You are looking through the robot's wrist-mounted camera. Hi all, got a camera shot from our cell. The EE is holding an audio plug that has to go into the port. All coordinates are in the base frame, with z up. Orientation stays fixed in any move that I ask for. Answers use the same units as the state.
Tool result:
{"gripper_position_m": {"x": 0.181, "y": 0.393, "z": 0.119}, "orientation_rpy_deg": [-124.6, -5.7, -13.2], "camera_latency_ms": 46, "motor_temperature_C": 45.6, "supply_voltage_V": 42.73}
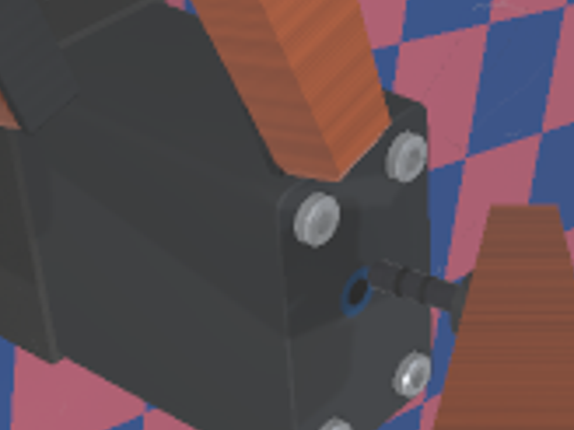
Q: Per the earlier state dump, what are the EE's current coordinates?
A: {"x": 0.181, "y": 0.393, "z": 0.119}
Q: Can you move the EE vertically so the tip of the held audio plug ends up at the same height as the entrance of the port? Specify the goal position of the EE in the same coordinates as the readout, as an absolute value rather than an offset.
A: {"x": 0.181, "y": 0.393, "z": 0.117}
